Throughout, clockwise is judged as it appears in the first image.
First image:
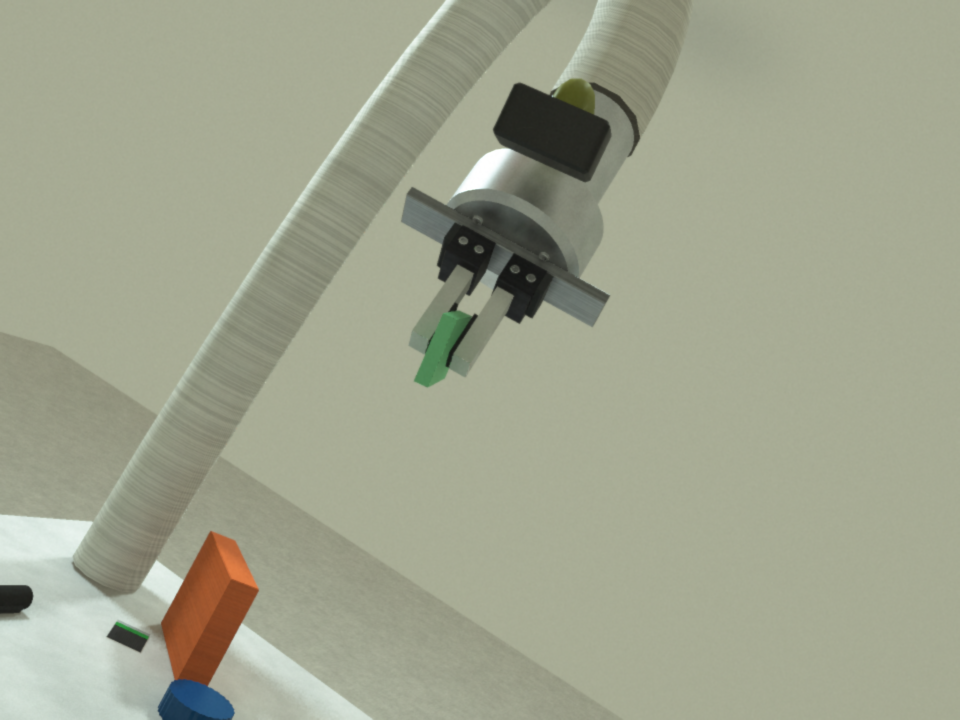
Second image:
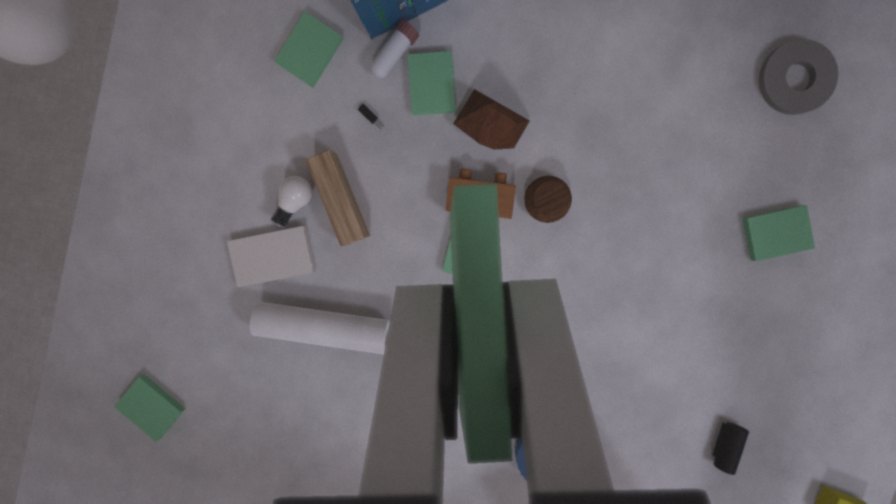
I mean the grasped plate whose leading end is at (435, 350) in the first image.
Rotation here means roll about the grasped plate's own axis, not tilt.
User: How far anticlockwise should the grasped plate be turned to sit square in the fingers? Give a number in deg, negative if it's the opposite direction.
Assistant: -5
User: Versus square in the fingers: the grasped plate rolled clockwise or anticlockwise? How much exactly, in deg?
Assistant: 5° anticlockwise
